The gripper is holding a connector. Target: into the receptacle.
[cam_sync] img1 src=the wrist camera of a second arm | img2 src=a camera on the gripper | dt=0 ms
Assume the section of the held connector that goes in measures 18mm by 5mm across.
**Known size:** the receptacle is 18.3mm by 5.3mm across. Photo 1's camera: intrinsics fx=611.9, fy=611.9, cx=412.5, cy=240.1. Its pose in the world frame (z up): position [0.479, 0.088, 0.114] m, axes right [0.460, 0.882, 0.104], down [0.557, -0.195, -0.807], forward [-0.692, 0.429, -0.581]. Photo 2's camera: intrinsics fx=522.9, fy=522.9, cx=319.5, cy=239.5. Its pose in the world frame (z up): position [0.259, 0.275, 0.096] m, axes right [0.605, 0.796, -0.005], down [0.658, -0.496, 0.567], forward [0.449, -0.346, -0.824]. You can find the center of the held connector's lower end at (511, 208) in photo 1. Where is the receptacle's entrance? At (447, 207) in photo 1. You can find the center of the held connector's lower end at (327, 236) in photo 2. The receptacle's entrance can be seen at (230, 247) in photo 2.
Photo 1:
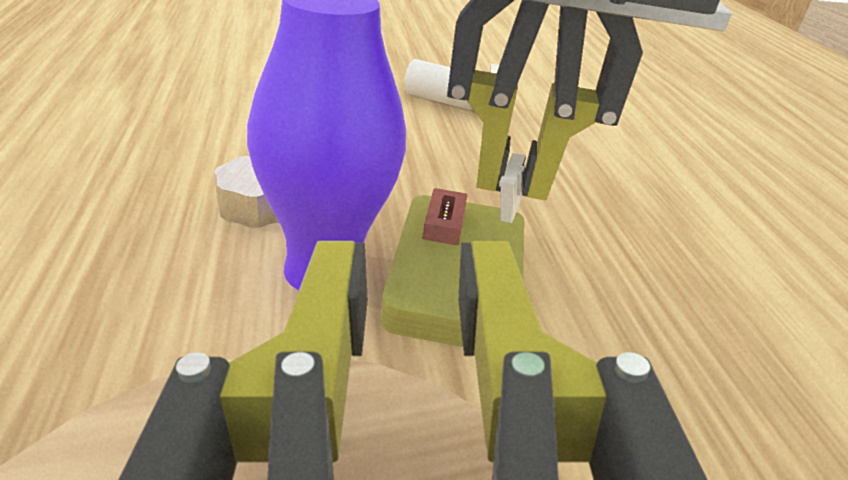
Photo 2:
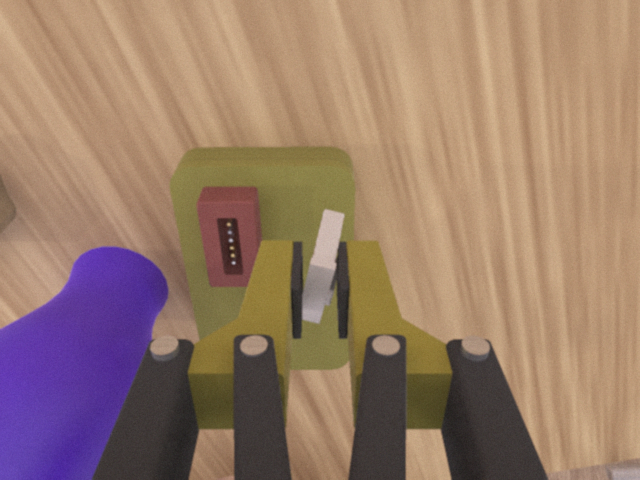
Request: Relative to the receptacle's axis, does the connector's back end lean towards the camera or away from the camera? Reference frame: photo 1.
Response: towards
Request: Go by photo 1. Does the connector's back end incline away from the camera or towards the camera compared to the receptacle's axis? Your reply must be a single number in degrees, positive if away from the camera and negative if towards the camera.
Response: -9
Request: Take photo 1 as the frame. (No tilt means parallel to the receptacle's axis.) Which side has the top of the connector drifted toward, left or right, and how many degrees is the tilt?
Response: Left, 9°
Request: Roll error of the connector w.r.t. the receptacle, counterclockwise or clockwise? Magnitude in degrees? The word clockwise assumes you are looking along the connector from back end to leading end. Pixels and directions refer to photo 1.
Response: clockwise, 11°
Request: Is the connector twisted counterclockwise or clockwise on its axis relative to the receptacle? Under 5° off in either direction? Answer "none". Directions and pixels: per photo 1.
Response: clockwise
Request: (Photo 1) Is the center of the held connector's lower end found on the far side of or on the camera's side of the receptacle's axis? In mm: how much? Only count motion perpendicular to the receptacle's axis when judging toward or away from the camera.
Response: far side, 5.4 mm
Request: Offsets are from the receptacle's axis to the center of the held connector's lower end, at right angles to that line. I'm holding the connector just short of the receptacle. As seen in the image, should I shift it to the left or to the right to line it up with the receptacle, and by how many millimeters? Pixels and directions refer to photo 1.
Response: To the left, 25.4 mm
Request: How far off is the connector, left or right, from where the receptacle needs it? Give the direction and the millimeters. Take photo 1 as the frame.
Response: 25.4 mm right
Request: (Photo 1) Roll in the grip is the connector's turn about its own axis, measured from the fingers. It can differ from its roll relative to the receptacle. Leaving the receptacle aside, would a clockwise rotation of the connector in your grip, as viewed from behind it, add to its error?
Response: Yes
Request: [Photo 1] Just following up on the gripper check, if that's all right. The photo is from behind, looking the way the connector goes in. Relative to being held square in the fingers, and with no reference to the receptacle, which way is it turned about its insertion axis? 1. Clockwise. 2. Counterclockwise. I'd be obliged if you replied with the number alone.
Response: 1
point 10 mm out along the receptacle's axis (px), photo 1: (450, 185)
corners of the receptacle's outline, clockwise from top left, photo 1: (443, 194), (455, 196), (451, 220), (437, 218)
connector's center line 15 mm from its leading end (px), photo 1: (512, 178)
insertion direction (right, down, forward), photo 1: [-0.10, 0.81, 0.58]
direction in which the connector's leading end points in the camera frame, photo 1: [0.07, 0.73, 0.67]
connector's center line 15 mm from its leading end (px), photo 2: (318, 279)
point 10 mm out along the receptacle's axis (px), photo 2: (224, 270)
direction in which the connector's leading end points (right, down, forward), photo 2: [0.16, -0.67, 0.72]
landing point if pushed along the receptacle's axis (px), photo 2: (327, 232)
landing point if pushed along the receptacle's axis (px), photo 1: (510, 212)
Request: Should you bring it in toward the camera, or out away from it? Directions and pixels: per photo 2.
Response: Out away from it
